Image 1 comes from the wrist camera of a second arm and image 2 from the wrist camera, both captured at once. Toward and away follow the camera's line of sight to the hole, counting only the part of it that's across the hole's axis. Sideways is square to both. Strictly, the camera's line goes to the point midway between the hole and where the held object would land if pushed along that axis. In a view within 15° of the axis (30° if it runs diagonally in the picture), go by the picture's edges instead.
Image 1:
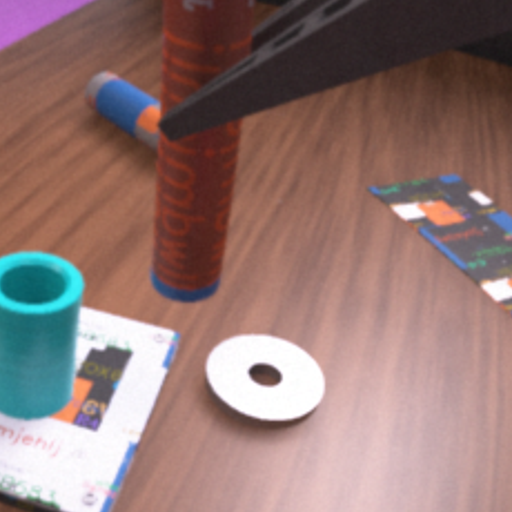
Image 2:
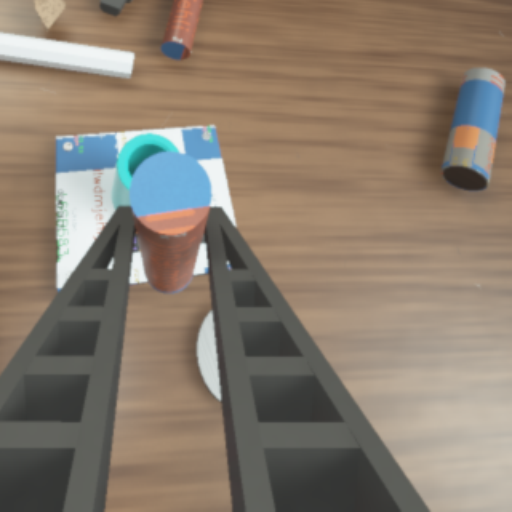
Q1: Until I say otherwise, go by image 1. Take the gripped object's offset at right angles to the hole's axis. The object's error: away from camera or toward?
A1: Toward the camera.

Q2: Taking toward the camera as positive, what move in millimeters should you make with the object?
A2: -9.3 mm

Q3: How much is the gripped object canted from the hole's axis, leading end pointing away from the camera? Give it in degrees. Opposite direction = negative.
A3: 8

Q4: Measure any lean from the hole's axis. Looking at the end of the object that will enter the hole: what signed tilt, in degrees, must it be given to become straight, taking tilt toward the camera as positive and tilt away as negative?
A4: 8°

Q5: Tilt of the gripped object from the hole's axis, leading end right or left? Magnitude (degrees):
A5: right, 4 degrees

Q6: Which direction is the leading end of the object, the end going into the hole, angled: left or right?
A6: right

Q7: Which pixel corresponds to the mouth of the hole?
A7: (32, 280)

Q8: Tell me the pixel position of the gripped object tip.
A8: (185, 277)

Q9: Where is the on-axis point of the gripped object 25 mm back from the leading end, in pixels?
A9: (194, 190)

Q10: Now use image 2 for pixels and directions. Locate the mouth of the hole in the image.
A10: (150, 164)

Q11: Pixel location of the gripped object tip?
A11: (169, 264)

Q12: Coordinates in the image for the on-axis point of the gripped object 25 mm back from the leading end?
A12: (169, 246)

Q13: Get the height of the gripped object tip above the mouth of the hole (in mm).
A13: 12.6 mm

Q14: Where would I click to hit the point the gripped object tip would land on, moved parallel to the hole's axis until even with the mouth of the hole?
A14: (163, 272)

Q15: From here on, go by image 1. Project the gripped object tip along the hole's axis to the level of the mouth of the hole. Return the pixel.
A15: (177, 319)
